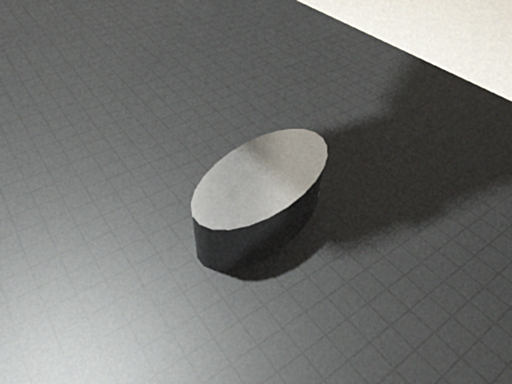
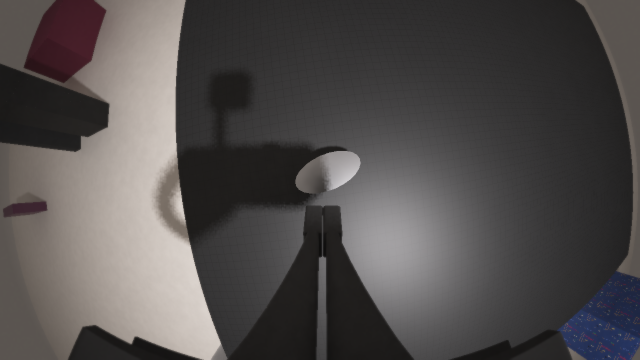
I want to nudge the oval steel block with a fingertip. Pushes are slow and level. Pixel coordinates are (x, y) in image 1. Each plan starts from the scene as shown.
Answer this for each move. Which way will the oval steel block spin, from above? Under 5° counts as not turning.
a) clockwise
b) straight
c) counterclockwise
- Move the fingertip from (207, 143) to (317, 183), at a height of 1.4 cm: a
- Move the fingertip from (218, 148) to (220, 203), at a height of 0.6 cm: c
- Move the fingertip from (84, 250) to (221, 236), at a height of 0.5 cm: c
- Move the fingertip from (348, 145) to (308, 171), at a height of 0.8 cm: b
